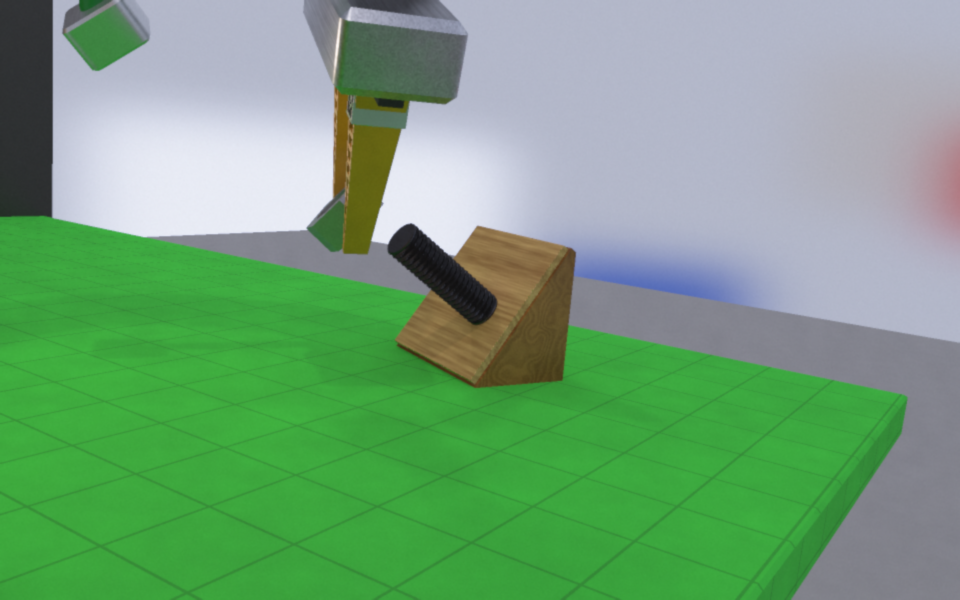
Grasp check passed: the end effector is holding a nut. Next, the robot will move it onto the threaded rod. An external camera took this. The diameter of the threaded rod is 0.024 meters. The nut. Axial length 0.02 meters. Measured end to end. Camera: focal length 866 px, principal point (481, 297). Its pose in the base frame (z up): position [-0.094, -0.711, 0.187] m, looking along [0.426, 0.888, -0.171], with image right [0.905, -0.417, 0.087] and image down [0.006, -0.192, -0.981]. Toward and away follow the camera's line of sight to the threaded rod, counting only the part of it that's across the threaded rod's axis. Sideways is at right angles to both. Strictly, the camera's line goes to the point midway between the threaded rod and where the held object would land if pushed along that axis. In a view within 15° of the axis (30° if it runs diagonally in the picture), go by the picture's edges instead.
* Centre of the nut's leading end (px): (357, 228)
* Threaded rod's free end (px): (400, 237)
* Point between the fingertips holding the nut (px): (349, 234)
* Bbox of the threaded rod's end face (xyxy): [387, 223, 414, 252]
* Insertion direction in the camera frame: [0.64, 0.56, 0.53]
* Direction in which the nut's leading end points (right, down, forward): [0.68, 0.68, 0.28]
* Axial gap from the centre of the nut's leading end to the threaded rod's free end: 24.3 mm
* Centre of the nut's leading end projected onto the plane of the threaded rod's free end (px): (386, 252)
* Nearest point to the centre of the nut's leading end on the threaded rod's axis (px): (371, 212)
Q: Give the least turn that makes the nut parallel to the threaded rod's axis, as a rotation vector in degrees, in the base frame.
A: [9, -6, 12]
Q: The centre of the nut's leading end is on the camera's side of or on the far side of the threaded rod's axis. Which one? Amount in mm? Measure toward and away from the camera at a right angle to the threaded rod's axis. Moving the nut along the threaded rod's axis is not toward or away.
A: Far side, 1.2 mm
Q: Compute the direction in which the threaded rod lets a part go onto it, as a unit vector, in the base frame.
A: [0.80, 0.10, -0.59]
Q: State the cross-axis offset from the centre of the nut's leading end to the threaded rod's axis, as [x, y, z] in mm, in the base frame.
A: [7.3, -2.5, 9.5]
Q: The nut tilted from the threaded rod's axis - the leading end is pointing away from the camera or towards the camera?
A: Towards
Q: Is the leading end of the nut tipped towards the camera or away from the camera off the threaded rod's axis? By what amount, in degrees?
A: Towards, 16 degrees
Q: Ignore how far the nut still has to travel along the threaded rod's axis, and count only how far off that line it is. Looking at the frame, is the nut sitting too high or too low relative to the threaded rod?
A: Too low
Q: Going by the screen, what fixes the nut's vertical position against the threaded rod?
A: Bring it higher
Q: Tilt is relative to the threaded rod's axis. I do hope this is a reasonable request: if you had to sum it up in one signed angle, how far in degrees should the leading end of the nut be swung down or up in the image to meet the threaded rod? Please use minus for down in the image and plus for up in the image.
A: +4°
